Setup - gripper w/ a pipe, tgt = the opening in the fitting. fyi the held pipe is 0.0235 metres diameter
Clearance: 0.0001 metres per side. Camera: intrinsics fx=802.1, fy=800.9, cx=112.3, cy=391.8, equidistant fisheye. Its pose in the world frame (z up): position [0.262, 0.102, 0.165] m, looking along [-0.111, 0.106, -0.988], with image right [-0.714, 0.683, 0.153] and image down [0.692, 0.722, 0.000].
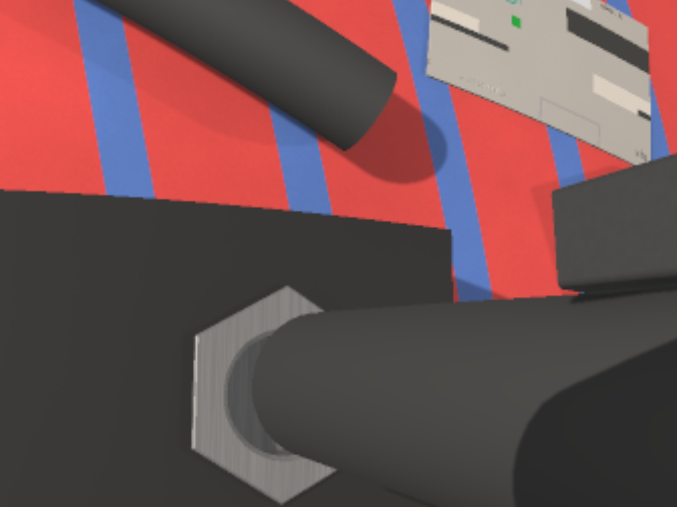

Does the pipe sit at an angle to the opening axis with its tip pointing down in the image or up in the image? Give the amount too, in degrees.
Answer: 4 degrees up
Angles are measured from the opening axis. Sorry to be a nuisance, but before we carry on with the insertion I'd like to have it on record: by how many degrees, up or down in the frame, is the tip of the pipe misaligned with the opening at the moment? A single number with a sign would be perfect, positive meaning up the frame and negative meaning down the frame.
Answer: +4°
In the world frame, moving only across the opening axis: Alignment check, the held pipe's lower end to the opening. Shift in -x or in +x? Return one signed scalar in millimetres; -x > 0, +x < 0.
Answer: 2.1
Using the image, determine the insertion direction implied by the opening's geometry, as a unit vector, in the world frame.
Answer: [0.00, 0.00, -1.00]
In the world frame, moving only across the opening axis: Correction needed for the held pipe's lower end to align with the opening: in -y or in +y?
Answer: +y
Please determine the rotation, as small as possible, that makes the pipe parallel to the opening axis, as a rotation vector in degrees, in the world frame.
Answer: [3, -2, 0]
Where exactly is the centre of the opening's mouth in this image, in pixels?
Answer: (286, 395)
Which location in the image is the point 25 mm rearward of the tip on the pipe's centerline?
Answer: (395, 396)
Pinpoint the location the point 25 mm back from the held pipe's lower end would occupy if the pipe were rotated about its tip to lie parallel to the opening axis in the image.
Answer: (395, 384)
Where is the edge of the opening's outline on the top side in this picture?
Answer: (286, 333)
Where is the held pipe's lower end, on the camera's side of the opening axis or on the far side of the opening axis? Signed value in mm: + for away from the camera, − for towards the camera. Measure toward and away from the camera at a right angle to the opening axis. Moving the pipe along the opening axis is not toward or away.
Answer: -4.4
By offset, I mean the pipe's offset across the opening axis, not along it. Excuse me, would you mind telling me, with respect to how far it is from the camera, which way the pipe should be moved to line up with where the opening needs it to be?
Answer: Farther from the camera
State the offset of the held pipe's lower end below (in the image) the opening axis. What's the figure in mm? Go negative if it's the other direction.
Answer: -1.6
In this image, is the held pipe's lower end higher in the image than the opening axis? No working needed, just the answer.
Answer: yes
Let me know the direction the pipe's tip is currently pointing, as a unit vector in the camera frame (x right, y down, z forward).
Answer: [-0.16, -0.06, 0.99]
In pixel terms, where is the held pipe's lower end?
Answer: (320, 385)
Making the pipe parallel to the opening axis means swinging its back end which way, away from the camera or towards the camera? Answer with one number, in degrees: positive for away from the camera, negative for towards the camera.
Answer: 0
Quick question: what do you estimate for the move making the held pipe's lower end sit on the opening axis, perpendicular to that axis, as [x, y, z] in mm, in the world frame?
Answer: [-2.1, 4.2, 0.0]
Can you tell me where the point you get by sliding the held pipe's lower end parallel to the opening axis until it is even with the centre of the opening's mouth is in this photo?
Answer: (265, 386)
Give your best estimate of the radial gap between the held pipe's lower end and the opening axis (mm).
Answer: 4.7
